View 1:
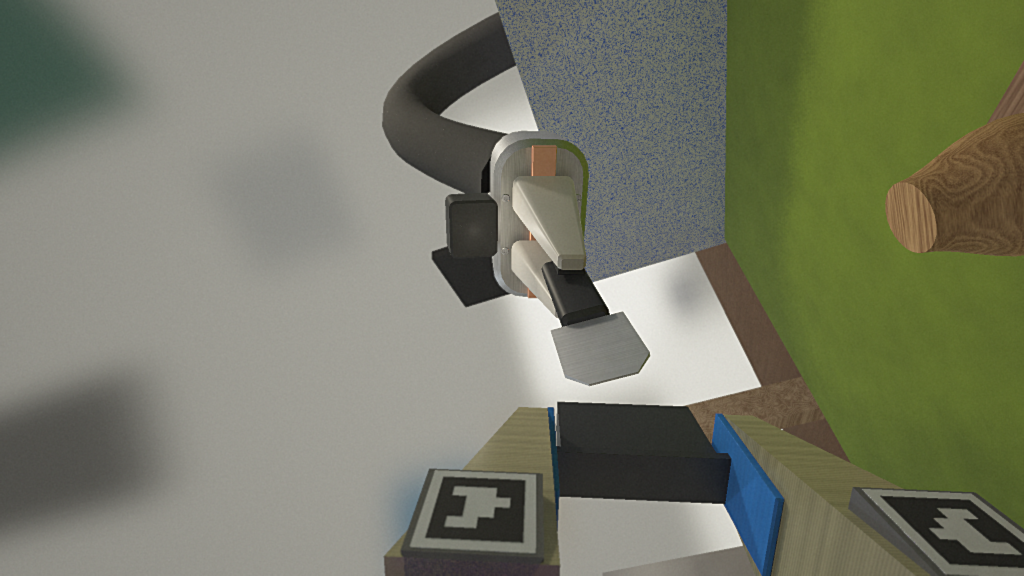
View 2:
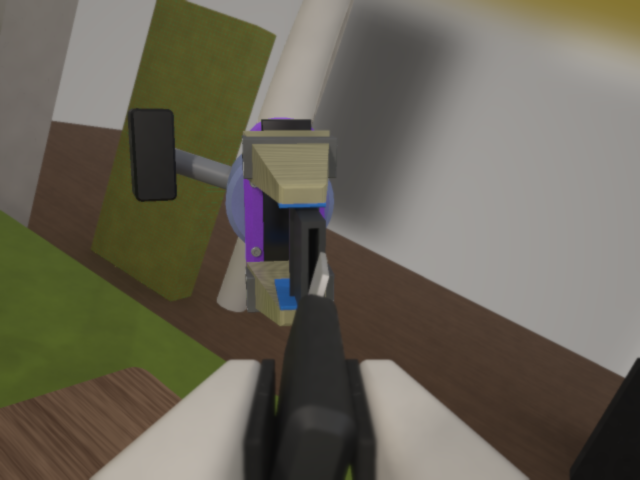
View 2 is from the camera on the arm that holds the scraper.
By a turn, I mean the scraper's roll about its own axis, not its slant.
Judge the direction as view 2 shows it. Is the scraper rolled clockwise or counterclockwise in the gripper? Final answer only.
Clockwise
